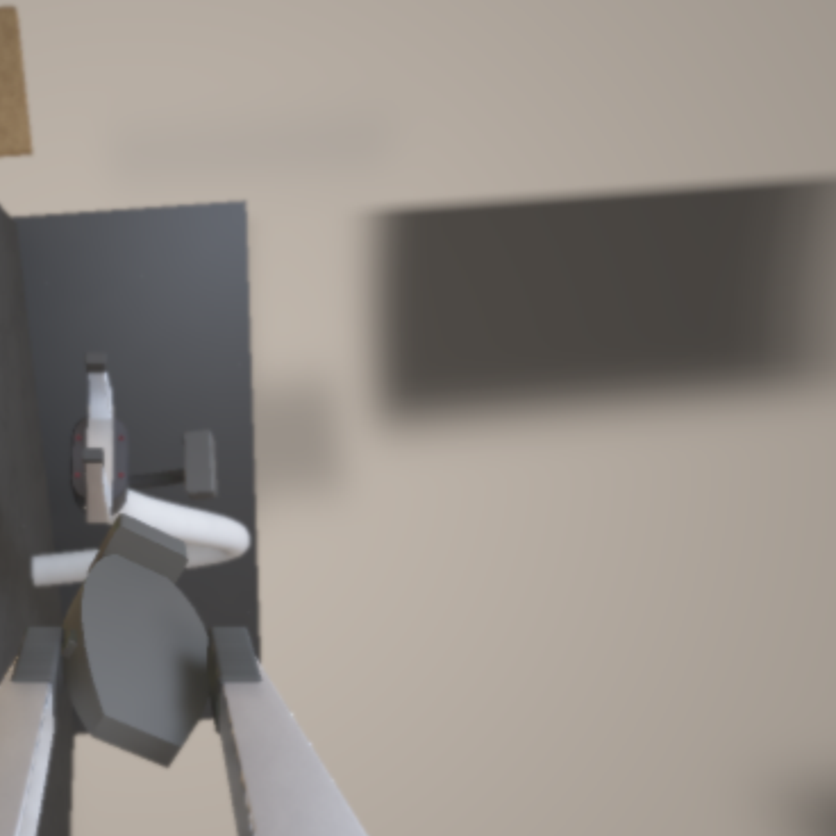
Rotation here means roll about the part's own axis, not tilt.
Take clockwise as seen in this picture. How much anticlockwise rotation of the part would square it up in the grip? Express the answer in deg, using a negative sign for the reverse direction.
27
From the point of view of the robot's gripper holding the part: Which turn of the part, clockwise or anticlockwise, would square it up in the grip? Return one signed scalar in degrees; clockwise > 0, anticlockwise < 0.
-27
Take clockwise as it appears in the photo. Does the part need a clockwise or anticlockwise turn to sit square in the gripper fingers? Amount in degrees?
Anticlockwise, 27°
